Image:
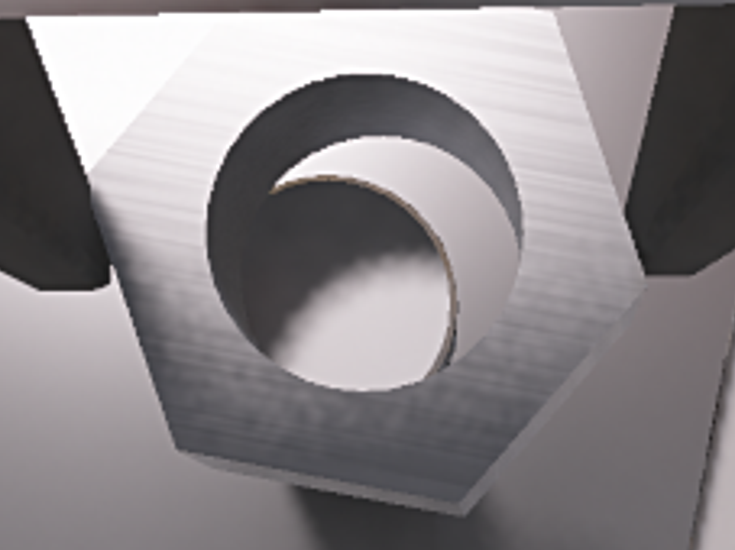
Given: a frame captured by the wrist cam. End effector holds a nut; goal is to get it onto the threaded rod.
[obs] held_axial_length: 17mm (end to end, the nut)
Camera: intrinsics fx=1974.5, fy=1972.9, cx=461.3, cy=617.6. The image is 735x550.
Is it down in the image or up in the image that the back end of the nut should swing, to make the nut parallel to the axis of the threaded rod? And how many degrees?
0°

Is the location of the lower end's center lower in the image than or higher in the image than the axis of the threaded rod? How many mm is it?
higher, 1.4 mm

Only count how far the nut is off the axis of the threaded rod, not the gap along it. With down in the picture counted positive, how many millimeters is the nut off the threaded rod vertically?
-1.4 mm

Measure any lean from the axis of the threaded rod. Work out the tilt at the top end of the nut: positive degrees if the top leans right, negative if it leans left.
-3°

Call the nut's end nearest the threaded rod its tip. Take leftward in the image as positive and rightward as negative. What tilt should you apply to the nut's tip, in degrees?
3°
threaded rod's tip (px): (327, 302)
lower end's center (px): (381, 277)
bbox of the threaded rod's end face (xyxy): [205, 180, 449, 423]
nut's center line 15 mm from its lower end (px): (366, 237)
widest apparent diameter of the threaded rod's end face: 244 px
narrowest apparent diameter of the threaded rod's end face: 241 px
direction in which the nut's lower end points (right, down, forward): [0.02, 0.00, 1.00]
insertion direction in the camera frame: [-0.03, 0.00, 1.00]

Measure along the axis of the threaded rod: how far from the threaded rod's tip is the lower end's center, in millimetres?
Unclear from nearly end-on: about 0 to 14 mm. A side view would help.
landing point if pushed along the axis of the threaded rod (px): (381, 283)
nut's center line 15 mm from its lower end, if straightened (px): (377, 237)
